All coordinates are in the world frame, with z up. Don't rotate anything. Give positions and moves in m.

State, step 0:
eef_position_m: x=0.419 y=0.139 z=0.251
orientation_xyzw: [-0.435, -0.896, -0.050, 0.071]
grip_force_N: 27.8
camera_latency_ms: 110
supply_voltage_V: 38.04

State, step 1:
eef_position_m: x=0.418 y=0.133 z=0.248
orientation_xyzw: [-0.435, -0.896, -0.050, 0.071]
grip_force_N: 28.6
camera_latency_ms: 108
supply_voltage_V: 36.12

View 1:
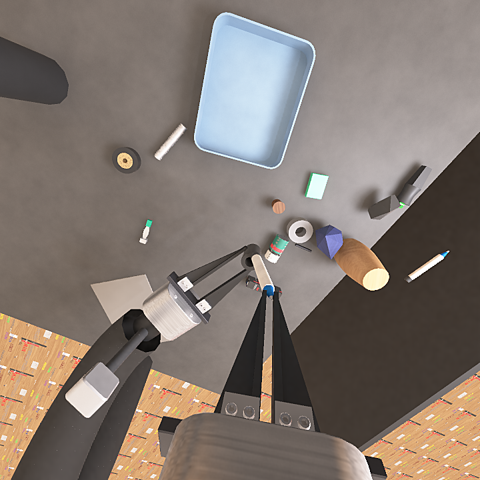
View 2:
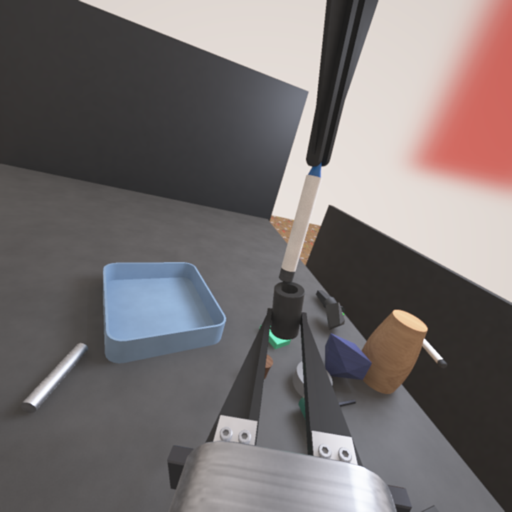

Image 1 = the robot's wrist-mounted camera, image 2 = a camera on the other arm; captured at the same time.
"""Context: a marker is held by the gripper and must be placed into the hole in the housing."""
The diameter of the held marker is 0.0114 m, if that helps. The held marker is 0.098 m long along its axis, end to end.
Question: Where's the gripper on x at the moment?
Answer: 0.418 m
